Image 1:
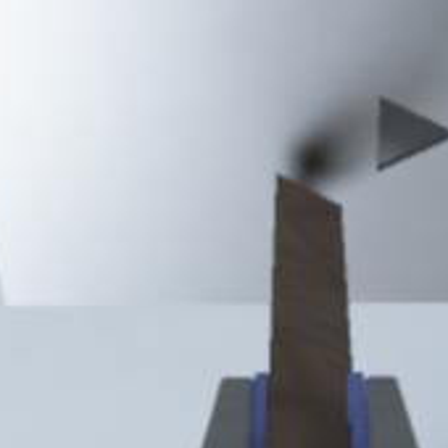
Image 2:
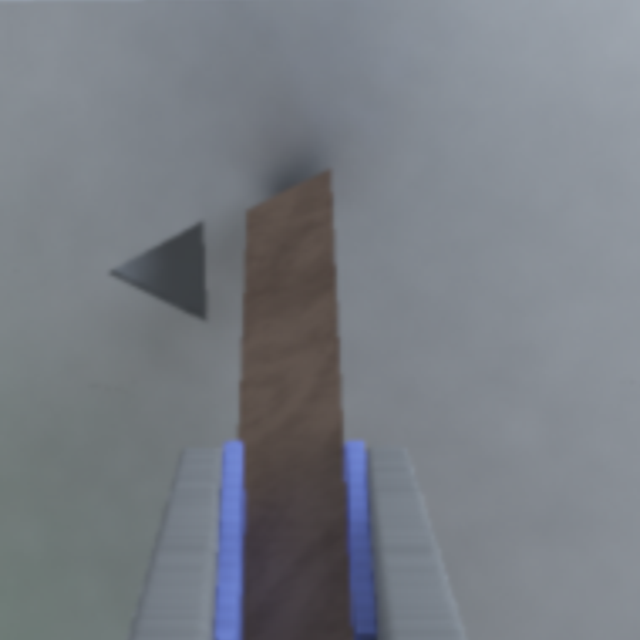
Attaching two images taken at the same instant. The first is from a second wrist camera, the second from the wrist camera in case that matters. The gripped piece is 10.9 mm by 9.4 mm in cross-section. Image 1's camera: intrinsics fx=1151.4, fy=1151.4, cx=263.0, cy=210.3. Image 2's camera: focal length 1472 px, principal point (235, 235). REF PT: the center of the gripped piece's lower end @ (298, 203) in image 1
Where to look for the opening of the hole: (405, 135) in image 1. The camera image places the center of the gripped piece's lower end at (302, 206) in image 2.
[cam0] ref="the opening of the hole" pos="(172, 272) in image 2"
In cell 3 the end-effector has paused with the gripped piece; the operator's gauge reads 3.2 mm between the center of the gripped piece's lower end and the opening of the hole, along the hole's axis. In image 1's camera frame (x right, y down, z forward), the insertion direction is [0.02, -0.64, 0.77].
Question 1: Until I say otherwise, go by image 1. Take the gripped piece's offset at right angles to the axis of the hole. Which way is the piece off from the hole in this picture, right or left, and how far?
Left, 15.8 mm
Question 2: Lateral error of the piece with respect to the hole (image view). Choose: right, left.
Left
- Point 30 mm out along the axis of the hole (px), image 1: (423, 282)
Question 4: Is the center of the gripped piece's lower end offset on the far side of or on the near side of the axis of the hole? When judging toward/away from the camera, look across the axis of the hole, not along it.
Far side
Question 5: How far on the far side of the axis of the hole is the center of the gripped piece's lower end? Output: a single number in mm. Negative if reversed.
8.7
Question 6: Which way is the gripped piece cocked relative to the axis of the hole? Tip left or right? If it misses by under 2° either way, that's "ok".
ok
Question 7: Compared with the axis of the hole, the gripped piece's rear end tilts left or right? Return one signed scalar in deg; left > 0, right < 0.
-0.8
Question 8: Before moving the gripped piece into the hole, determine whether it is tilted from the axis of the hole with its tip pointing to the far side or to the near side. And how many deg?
Far side, 10.6°
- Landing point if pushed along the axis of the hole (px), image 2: (302, 195)
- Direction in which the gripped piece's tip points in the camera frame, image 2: [0.03, -0.58, 0.81]
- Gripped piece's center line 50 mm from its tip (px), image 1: (298, 431)
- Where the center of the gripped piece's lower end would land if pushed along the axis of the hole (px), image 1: (298, 189)
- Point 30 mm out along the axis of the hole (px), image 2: (151, 407)
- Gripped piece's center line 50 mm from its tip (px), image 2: (308, 543)
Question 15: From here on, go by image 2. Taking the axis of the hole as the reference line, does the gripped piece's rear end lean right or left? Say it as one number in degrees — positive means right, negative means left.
0.8
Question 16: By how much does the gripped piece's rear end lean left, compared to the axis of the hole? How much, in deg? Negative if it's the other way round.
-0.8
